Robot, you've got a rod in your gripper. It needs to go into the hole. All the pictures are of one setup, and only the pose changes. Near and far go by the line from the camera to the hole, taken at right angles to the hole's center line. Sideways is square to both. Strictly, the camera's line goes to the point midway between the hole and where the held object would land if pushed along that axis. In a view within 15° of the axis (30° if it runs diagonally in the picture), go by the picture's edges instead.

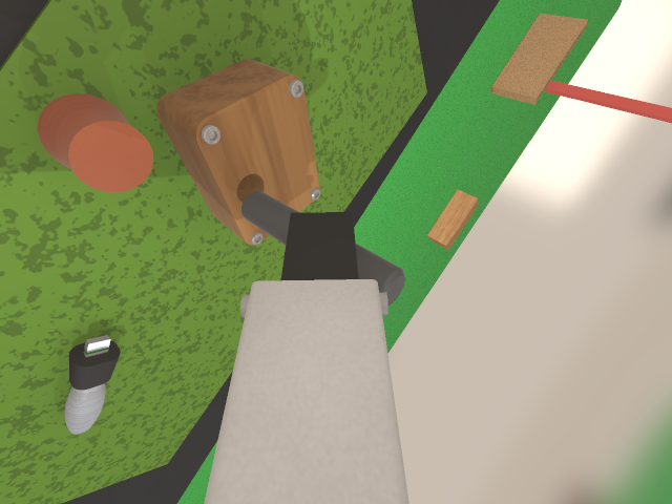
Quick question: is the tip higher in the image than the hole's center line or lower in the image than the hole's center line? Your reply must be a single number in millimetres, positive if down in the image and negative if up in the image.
5.1
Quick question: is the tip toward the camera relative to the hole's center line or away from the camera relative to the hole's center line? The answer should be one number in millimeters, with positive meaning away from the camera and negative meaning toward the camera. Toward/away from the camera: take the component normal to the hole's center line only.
-2.9
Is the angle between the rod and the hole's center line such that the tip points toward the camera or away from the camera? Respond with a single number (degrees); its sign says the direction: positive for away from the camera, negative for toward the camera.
4.1
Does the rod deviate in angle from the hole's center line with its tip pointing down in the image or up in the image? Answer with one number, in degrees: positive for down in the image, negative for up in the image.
3.1
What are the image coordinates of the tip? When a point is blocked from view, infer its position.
(253,205)

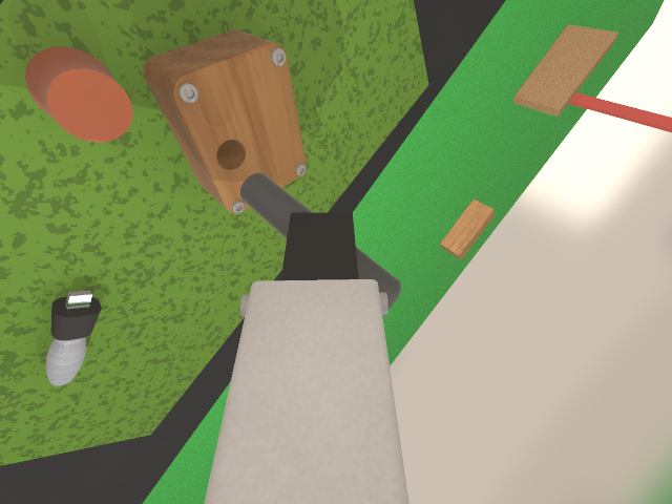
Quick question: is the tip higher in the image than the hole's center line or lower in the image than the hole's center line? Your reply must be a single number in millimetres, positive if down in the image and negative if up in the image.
5.2
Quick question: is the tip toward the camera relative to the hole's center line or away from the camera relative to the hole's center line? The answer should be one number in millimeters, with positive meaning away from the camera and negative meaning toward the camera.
-3.1
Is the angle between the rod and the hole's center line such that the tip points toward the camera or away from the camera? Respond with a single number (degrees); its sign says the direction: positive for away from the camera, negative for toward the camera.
-5.4
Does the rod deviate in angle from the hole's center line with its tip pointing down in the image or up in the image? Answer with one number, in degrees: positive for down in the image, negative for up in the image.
-1.2
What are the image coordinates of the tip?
(252,186)

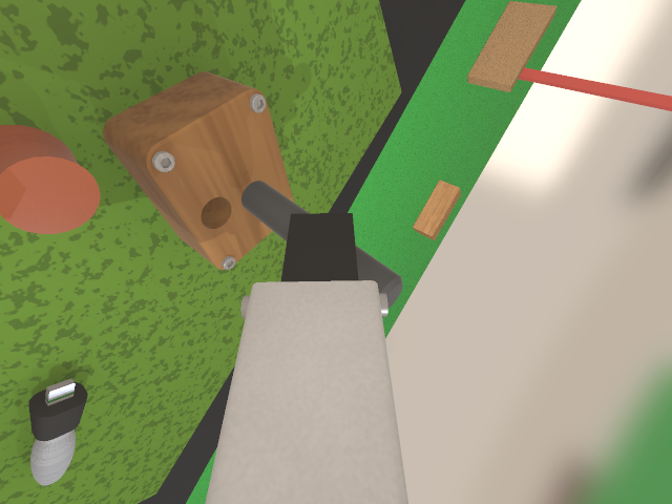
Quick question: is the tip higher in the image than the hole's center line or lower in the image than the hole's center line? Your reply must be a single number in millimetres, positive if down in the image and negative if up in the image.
-14.9
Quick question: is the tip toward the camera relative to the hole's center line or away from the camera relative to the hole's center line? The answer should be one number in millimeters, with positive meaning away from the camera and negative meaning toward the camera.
3.9
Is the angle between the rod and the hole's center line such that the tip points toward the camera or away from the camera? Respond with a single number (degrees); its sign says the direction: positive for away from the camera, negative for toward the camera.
2.8
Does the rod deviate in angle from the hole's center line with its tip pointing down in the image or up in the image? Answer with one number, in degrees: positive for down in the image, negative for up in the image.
-5.1
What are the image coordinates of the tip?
(253,194)

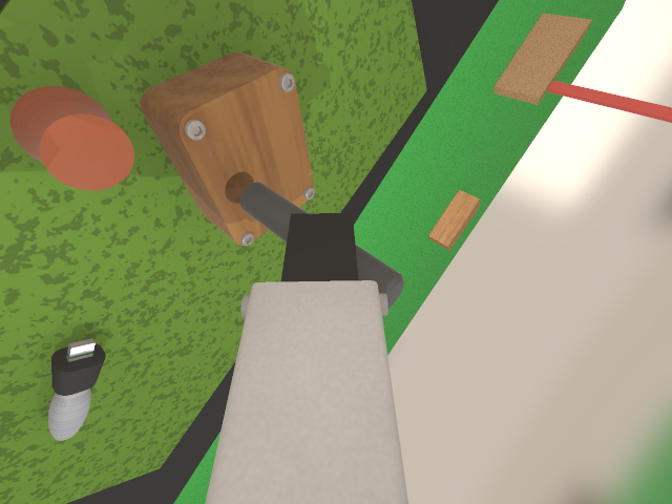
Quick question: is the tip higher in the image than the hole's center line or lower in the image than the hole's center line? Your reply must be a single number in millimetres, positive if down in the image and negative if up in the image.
0.0
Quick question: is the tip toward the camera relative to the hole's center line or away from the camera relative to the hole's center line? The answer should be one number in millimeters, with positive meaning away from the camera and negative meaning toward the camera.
0.0
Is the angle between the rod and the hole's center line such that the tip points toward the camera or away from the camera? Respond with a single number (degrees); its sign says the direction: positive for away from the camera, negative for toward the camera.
0.0
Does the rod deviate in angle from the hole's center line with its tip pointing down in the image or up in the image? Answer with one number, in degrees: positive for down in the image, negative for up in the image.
0.0
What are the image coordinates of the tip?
(251,196)

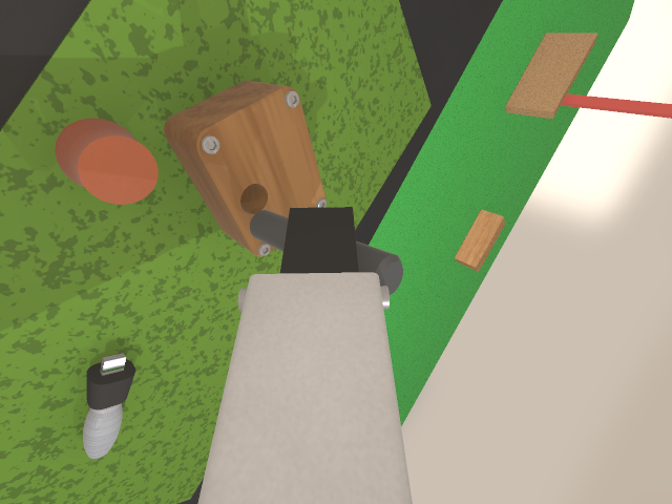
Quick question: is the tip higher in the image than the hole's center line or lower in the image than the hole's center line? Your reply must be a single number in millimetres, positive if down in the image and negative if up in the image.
8.5
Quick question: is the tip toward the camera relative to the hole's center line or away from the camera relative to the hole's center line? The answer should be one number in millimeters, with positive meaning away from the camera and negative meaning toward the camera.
3.0
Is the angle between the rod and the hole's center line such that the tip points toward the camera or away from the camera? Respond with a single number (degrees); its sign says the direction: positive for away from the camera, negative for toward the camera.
7.9
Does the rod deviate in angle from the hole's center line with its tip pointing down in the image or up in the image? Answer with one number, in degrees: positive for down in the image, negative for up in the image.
5.4
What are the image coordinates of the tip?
(261,224)

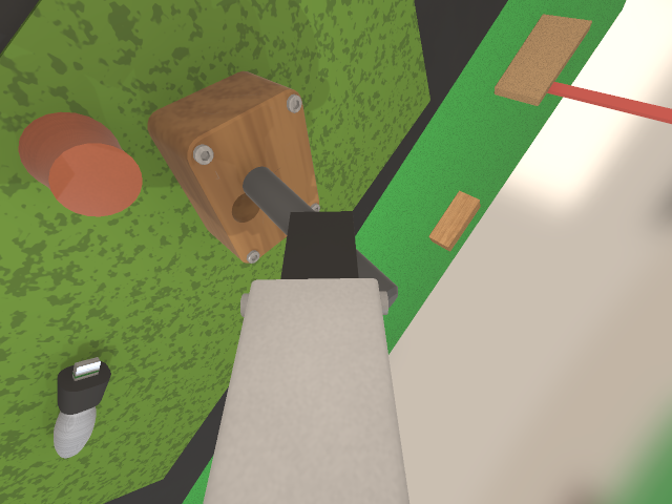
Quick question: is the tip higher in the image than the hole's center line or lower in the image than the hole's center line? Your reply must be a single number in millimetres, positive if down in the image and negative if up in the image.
-11.8
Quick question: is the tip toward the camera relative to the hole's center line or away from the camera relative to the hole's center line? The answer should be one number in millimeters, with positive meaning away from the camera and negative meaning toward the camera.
-7.2
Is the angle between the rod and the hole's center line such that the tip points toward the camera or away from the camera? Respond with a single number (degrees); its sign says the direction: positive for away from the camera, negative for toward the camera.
-4.3
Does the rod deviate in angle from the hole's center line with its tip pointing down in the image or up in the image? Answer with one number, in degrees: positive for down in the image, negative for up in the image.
-8.0
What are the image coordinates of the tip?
(255,179)

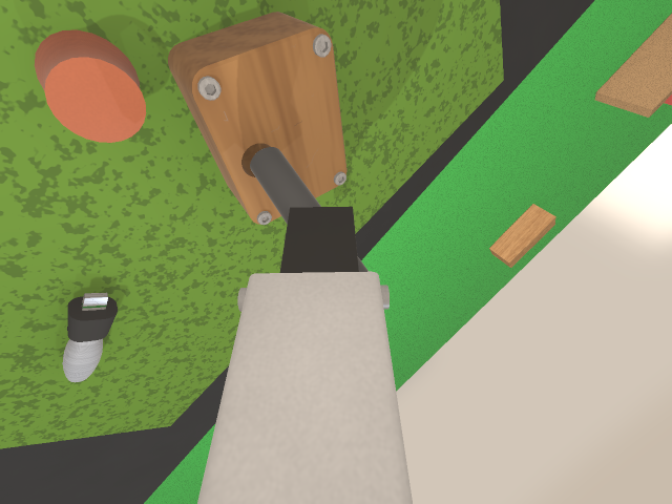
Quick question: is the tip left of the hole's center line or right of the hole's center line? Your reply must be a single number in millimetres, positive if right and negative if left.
2.1
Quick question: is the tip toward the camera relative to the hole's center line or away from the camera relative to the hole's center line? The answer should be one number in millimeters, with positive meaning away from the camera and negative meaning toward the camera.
-0.7
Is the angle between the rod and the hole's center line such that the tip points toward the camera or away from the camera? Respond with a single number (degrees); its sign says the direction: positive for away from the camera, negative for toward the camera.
-15.3
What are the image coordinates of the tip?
(264,158)

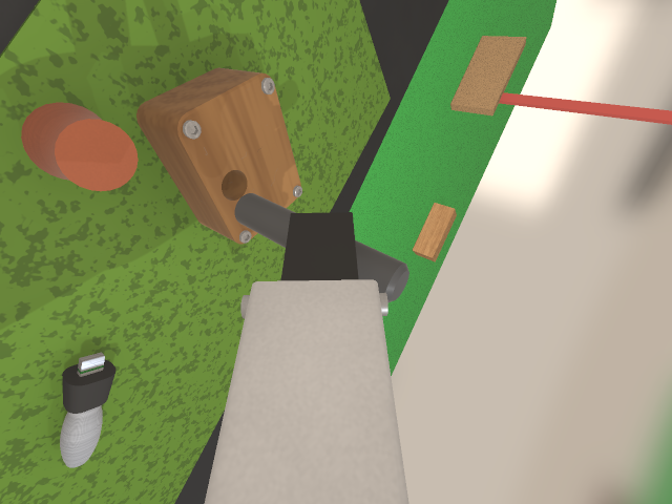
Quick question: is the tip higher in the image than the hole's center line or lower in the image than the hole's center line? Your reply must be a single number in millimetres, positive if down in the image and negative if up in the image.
7.3
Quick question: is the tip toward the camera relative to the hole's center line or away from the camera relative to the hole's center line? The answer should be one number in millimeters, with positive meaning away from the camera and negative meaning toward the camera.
-6.6
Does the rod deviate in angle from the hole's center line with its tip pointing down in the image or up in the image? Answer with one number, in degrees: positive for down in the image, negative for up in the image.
-2.2
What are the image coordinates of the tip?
(245,207)
